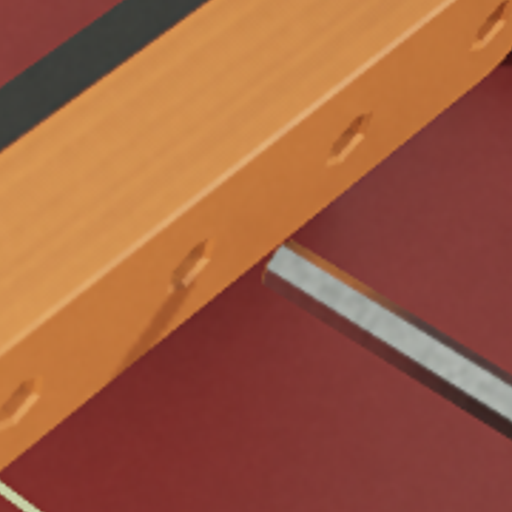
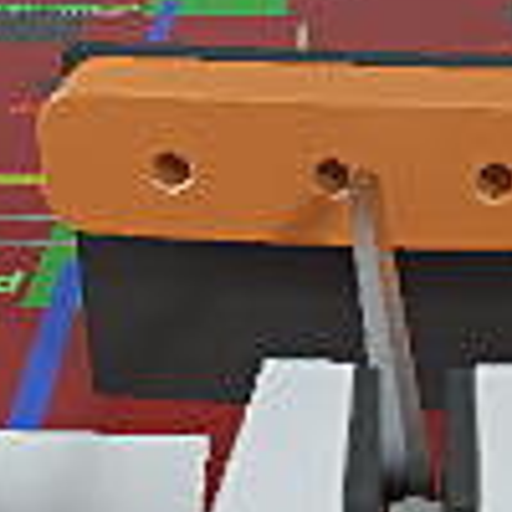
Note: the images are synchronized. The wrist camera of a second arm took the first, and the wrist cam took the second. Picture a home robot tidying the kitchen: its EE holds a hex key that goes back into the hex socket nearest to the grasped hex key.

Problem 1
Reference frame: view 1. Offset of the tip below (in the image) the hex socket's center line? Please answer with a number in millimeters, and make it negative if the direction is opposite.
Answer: -4.9
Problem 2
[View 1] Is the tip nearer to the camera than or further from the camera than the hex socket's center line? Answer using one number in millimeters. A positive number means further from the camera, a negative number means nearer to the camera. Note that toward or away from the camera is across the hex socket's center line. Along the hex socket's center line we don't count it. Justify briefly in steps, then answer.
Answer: View 1: tip at [274, 260], hex socket at [191, 265]
View 2: tip at [363, 182], hex socket at [331, 179]
Let g be the gap along the axis, d the offset away from view 1's camera, and s the offset downward in view 1
s ≈ -4.9 mm
In view 1 it looks 5.3 mm out along the axis: 0.95 g + 0.31 d = 5.3
In view 2 it looks 4.1 mm across the axis (right is positive): 0.71 d - 0.71 s = 4.1
Solving: g = 5.3 mm, d = 0.9 mm
=> 0.9
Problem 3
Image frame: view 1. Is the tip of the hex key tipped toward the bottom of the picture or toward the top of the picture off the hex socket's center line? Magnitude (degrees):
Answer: 6° down
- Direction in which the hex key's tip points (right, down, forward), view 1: [-0.75, -0.53, 0.40]
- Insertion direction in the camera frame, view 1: [-0.68, -0.61, 0.41]
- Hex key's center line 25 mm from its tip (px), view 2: [375, 267]
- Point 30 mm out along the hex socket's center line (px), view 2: [310, 288]
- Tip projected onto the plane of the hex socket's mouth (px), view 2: [365, 166]
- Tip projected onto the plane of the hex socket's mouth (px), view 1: [229, 224]
